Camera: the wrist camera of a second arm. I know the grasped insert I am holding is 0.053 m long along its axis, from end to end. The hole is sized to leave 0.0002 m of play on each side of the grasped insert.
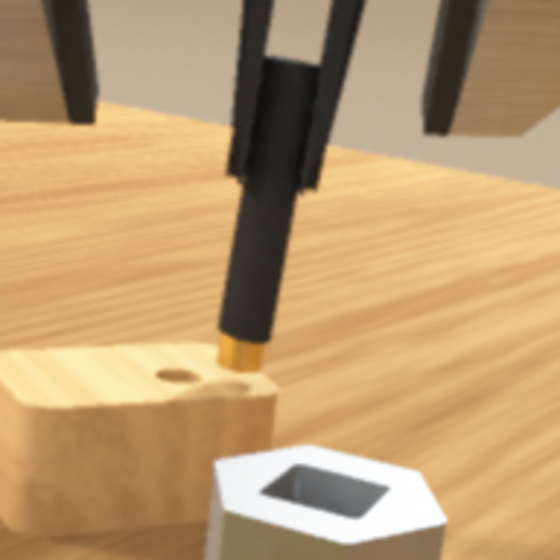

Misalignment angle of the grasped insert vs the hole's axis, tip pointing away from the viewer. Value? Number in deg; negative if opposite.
0

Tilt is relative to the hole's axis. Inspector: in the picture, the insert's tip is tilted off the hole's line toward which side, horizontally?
Left

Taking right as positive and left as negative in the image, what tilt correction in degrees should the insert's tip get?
4°

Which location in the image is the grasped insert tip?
(238, 366)

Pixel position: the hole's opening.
(178, 376)

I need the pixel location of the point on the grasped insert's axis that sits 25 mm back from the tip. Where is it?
(263, 224)

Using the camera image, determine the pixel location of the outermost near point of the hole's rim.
(177, 383)

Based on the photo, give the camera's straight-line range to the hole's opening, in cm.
23.8 cm

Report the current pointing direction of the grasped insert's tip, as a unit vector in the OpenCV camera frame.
[-0.17, 0.97, 0.18]

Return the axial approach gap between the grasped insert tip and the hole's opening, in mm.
2.7

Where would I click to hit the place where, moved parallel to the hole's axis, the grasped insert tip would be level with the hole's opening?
(236, 381)

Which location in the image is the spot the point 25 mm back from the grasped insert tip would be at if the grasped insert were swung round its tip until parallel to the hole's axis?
(252, 222)

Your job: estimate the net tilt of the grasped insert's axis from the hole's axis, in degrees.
4
